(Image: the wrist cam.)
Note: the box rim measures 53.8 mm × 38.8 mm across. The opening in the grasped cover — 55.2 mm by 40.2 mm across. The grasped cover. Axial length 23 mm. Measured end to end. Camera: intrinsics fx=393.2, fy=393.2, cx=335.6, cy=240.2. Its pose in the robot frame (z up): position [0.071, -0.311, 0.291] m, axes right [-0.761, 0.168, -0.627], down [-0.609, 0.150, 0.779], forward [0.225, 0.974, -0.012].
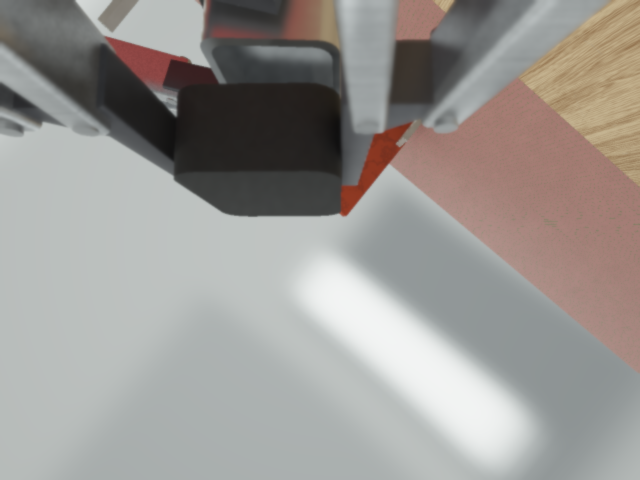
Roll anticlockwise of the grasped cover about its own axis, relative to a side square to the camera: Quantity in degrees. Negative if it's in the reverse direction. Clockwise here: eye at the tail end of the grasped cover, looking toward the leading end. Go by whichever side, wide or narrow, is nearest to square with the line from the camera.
10
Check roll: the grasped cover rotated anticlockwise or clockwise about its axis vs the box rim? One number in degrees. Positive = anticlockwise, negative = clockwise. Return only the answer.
0
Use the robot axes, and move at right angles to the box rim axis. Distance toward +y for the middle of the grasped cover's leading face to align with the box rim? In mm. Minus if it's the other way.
-1.6
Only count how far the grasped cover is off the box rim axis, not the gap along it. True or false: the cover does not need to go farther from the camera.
True
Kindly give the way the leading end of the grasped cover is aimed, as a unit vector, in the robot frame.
[0.64, -0.03, -0.77]
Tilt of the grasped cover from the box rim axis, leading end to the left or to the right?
Left
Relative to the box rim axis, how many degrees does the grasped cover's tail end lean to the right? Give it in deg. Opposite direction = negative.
3
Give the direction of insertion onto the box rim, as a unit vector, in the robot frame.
[0.61, 0.00, -0.80]
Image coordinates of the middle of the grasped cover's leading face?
(273, 129)
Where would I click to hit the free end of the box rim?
(281, 92)
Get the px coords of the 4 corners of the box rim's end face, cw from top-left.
(193, 36), (340, 40), (340, 128), (243, 125)
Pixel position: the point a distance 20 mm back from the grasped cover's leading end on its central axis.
(272, 188)
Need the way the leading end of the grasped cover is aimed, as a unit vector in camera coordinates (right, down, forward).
[-0.01, -0.99, 0.13]
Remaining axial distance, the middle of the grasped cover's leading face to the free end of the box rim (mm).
12.3 mm
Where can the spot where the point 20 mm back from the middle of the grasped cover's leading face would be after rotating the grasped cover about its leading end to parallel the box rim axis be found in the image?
(269, 188)
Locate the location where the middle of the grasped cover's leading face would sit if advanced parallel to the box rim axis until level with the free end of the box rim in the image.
(275, 94)
